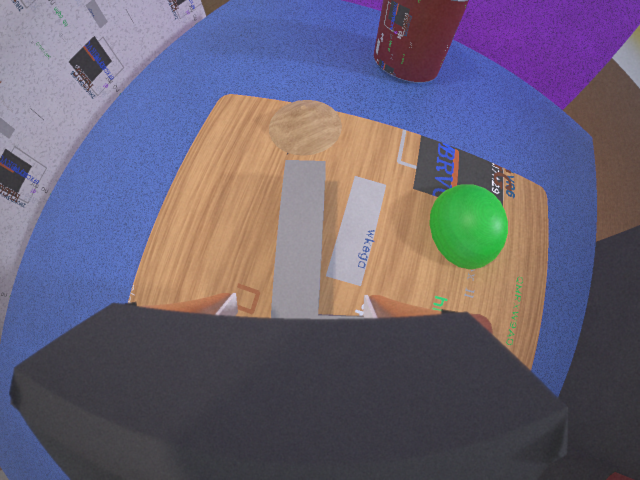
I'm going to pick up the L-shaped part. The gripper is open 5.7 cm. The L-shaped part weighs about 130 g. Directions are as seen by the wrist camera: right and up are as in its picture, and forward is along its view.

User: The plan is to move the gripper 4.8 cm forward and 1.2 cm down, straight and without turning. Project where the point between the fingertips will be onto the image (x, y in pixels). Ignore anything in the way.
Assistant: (305, 305)

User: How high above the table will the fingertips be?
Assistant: 1.8 cm

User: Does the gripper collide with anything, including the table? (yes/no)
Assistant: yes
